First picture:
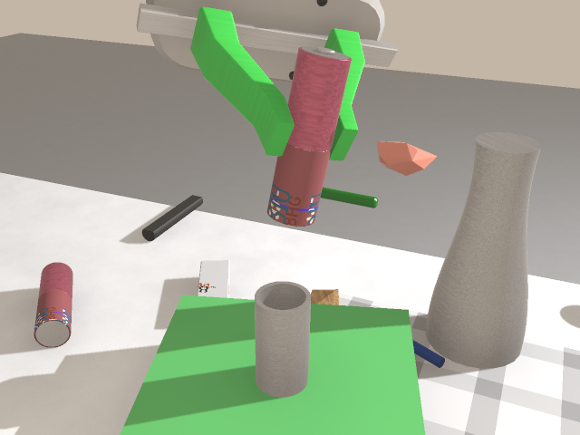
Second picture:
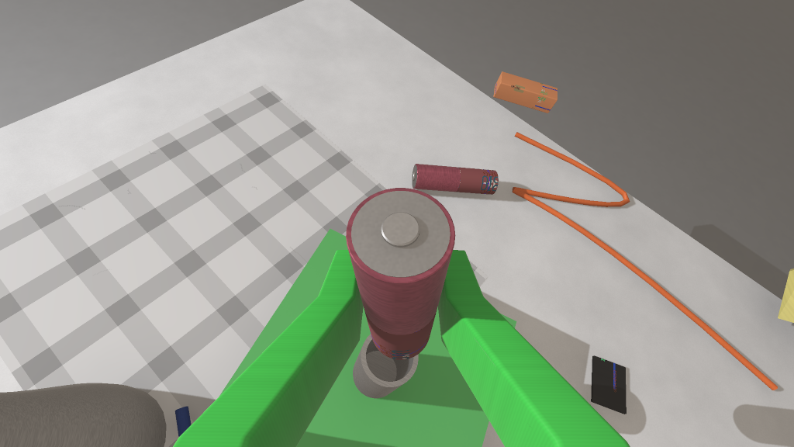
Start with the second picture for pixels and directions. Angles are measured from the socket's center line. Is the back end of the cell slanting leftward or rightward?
It slants leftward.
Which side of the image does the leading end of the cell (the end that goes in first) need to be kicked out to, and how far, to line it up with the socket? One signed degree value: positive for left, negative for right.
11°
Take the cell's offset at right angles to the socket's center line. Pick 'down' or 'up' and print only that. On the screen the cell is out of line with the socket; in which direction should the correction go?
down
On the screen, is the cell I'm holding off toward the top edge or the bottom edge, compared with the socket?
top
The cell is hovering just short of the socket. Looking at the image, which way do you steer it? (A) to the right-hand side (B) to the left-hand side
A
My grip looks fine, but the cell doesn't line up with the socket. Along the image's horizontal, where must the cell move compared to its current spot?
To the right of it.
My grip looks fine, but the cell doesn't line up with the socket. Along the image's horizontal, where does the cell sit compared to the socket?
To the left of it.
